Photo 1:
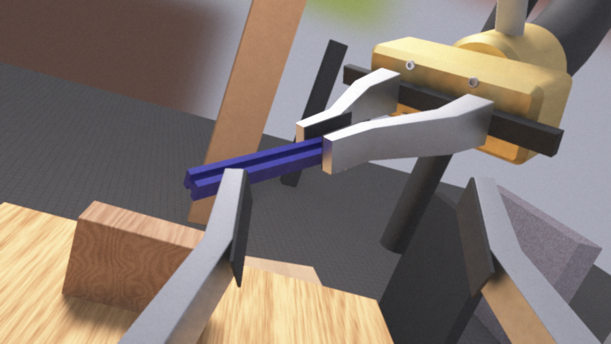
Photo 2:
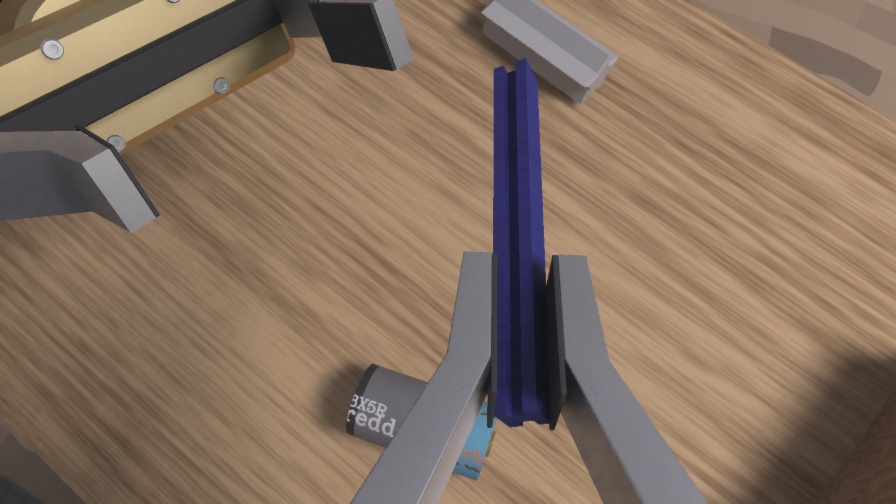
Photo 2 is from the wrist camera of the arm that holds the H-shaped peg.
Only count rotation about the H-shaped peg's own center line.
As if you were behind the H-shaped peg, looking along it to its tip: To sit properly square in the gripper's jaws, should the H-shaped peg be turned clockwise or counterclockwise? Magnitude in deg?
25.8° clockwise
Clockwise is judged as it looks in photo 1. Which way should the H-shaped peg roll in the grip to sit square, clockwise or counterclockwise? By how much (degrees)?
25.8° counterclockwise
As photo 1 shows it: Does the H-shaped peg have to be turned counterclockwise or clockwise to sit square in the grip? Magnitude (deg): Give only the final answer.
25.8° counterclockwise
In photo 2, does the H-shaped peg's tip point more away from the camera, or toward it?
Away
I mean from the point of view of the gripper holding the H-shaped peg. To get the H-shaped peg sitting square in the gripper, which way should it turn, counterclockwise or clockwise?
Clockwise
